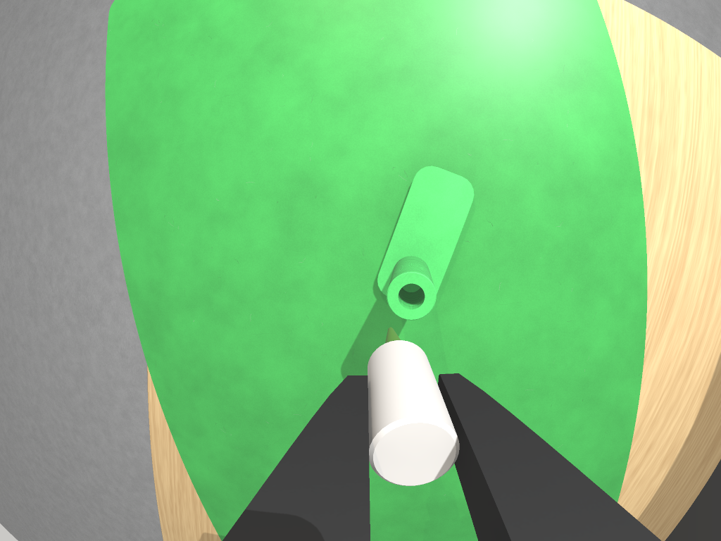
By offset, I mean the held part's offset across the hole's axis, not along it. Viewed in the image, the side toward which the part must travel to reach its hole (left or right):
Right
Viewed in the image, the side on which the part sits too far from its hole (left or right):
Left
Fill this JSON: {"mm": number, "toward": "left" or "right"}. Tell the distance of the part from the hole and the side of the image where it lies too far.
{"mm": 8.6, "toward": "left"}
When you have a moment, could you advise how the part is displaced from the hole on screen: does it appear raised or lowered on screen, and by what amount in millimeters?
Lowered, 9.5 mm
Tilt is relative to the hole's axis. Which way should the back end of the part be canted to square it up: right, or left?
It should be canted left.
